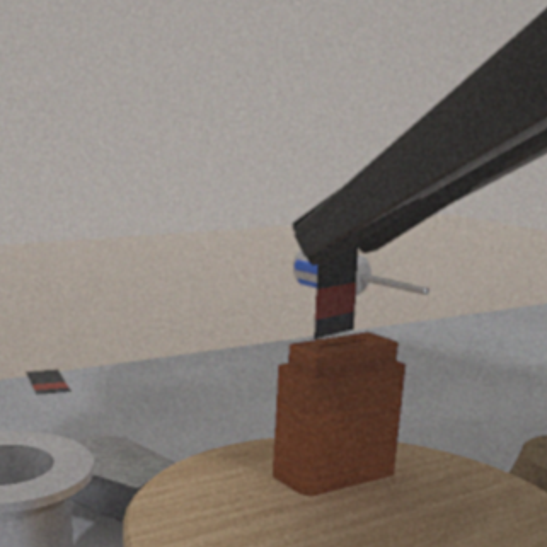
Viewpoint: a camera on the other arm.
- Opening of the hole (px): [344, 342]
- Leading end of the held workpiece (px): [334, 334]
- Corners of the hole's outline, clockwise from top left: [317, 345], [366, 337], [370, 339], [321, 347]
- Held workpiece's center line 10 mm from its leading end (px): [336, 285]
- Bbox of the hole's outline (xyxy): [317, 337, 370, 347]
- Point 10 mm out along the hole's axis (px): [348, 294]
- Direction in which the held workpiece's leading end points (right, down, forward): [0.00, 0.94, 0.35]
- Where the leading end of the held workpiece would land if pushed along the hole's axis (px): [333, 343]
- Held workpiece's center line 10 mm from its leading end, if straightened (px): [337, 286]
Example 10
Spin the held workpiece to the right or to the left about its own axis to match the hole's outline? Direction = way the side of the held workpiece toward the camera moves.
Left
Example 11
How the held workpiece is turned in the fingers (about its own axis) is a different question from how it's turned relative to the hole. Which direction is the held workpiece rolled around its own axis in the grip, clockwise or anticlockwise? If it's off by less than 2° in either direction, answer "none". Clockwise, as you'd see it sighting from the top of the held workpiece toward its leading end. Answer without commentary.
Clockwise
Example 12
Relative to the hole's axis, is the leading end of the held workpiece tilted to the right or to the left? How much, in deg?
1° right
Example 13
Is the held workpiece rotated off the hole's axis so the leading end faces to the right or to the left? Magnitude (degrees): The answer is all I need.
1° right
